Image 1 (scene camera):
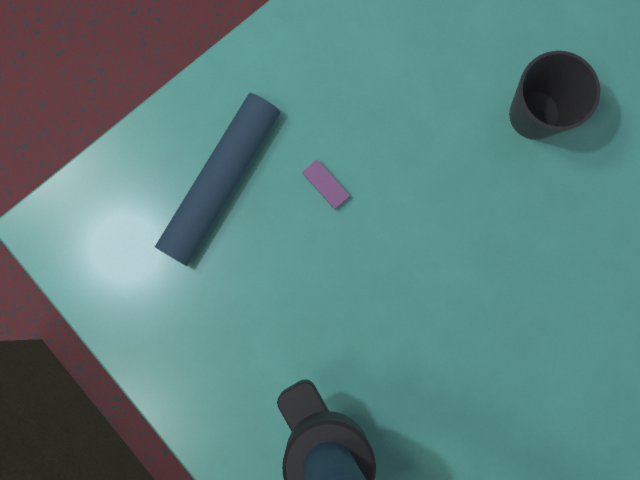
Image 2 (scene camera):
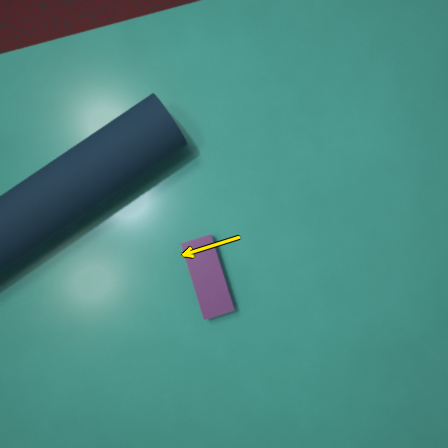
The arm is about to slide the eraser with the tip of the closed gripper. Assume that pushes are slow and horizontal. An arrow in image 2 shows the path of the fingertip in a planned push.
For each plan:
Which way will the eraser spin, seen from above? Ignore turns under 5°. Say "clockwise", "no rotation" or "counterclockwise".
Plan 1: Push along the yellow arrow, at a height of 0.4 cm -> counterclockwise
